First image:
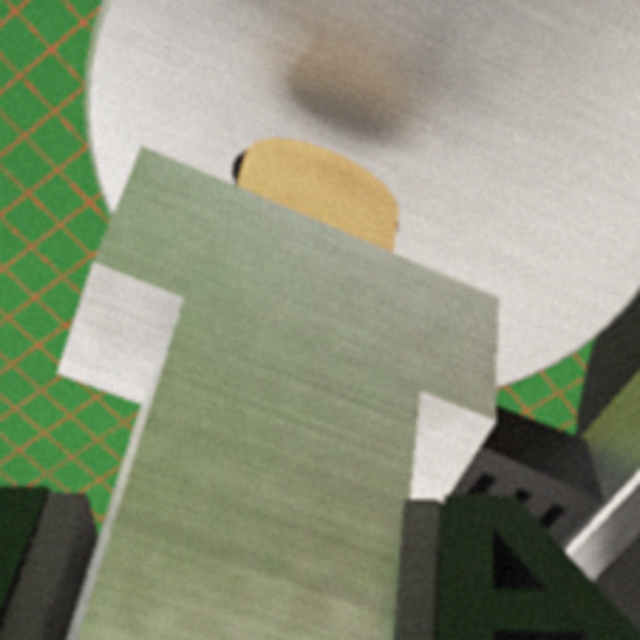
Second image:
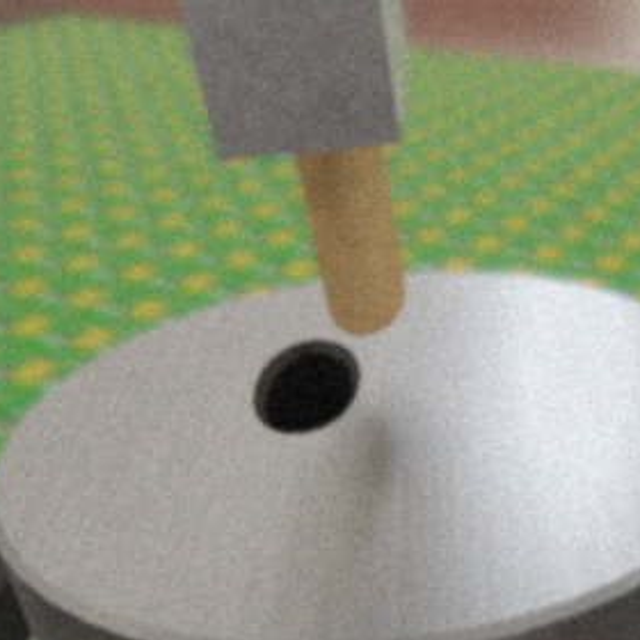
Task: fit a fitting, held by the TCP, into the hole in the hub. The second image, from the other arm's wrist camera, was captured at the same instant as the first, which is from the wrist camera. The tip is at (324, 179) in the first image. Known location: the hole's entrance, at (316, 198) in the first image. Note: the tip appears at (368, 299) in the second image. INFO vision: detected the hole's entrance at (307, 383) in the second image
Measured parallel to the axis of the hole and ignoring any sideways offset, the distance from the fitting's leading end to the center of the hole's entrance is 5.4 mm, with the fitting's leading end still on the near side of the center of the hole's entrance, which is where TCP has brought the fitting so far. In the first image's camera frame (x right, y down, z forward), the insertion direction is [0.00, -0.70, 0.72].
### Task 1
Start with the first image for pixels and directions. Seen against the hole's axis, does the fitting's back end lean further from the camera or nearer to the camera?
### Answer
Further

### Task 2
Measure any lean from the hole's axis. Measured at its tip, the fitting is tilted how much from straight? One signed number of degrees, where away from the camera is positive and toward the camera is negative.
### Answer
-3°

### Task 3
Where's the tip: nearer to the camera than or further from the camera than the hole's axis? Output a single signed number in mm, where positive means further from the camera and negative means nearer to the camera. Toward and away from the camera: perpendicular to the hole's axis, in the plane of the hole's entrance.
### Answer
-5

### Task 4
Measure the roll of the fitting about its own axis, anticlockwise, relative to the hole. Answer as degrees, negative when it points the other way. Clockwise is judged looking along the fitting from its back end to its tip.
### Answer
0

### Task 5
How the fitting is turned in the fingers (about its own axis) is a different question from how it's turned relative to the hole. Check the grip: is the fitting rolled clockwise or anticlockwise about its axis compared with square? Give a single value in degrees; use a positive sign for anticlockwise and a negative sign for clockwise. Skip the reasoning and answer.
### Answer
-25
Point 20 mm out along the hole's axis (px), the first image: (290, 339)
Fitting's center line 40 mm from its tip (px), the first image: (245, 559)
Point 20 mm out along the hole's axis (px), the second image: (248, 61)
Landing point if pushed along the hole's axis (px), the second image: (378, 374)
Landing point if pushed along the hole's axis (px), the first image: (330, 145)
